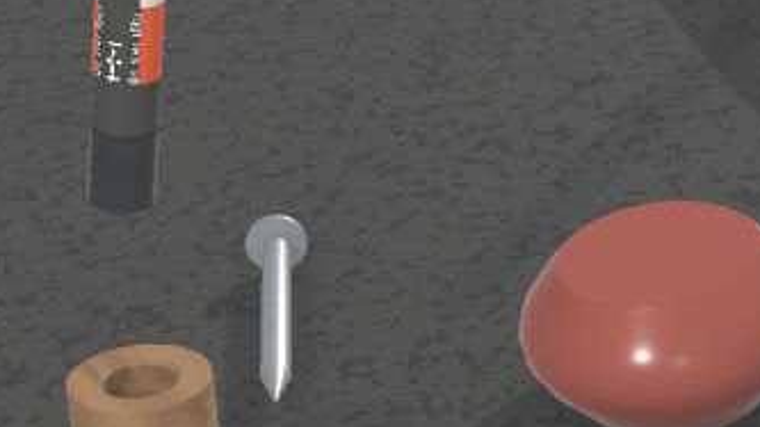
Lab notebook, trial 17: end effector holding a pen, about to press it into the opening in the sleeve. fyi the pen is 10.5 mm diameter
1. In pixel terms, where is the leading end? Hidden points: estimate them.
(120, 204)
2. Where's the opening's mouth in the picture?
(139, 377)
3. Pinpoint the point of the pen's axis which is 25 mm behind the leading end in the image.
(127, 56)
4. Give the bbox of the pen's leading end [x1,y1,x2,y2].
[92, 192, 148, 217]
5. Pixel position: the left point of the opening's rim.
(101, 382)
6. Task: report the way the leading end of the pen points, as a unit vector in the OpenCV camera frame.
[-0.13, 0.89, 0.43]
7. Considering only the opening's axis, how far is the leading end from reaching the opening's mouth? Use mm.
29 mm
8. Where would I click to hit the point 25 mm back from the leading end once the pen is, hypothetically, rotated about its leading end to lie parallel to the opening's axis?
(104, 55)
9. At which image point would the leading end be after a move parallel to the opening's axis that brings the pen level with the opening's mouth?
(138, 368)
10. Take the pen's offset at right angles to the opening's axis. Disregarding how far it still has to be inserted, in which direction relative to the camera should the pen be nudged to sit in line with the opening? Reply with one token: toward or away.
toward
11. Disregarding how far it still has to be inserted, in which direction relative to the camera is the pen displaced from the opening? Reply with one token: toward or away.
away
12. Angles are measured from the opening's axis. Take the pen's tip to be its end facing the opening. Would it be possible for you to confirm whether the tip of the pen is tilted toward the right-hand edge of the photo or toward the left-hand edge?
It is tilted toward the left-hand edge.
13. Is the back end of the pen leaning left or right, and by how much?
Right, 8.0°
